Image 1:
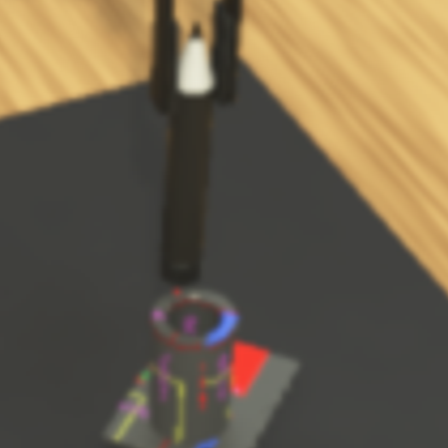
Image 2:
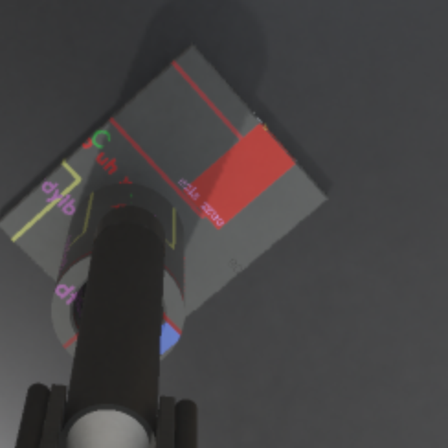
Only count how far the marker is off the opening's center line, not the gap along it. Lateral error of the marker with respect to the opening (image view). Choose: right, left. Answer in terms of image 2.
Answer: Right
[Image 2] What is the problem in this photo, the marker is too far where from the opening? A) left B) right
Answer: B
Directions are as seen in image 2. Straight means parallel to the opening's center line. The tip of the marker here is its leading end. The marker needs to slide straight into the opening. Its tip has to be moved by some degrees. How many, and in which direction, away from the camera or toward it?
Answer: 2 degrees, away from the camera.
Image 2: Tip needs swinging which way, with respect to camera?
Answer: Away from the camera.
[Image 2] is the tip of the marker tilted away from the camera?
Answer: no
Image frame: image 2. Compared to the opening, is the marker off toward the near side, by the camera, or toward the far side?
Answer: Toward the near side, 16.1 mm.
